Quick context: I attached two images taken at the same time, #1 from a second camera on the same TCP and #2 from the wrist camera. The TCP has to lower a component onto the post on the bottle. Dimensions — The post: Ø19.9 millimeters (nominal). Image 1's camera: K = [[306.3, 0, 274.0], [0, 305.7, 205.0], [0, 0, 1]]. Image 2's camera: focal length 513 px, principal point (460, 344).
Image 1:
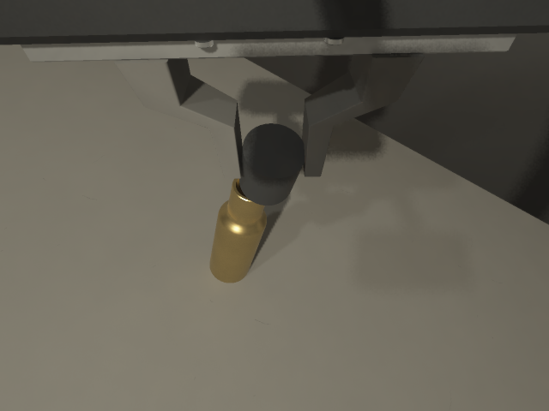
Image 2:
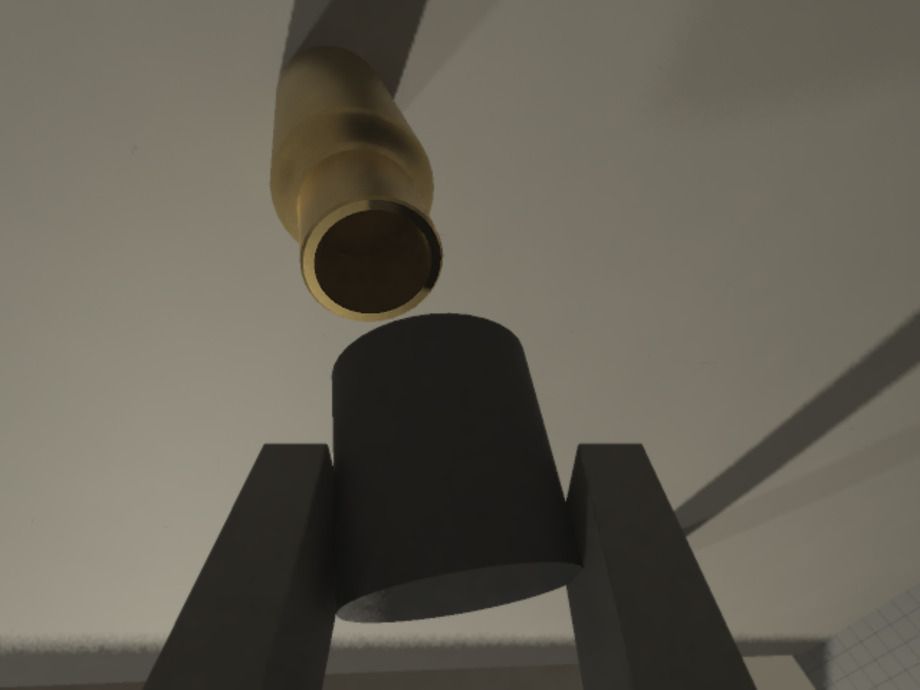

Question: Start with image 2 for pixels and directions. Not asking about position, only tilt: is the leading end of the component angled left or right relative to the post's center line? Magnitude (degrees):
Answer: Right, 8°

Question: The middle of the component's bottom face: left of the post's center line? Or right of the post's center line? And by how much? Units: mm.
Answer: Right, 3.1 mm

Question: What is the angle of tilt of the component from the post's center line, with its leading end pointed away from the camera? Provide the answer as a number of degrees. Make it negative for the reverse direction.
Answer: -15

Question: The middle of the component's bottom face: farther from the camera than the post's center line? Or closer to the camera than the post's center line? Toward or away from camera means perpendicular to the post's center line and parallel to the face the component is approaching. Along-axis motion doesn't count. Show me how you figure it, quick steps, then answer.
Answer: Image 2: leading end at (430, 371), post at (374, 265)
Image 1: leading end at (266, 181), post at (251, 186)
Let g be the gap along the axis, d the offset away from image 2's camera, and s the offset to the right in image 2
s ≈ 3.1 mm
In image 2 it looks 15.0 mm out along the axis: 0.5 g + 0.87 d - 0.04 s = 15.0
In image 1 it looks 4.3 mm out along the axis: 0.69 g - 0.69 d + 0.24 s = 4.3
Solving: g = 14.3 mm, d = 9.2 mm
=> Farther
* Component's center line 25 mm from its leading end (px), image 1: (274, 152)
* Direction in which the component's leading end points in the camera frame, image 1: [-0.15, 0.38, 0.91]
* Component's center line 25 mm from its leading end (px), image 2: (459, 574)
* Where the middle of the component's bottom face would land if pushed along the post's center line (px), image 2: (410, 311)
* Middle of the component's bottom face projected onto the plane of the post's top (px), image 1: (259, 200)

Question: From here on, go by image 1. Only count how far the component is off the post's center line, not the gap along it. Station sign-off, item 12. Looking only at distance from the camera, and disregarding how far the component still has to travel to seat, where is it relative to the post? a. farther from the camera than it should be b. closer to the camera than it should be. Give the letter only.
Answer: b

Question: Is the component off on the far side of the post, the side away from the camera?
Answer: No
